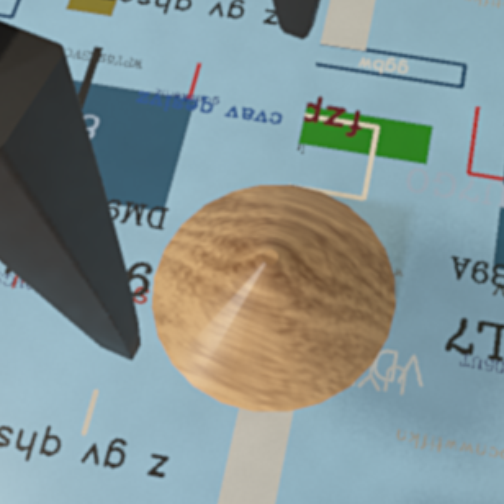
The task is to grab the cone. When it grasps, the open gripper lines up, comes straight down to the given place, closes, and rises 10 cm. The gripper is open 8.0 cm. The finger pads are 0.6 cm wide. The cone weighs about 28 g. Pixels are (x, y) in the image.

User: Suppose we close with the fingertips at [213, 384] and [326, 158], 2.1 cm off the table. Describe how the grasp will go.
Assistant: It slips out of the fingers as they lift.
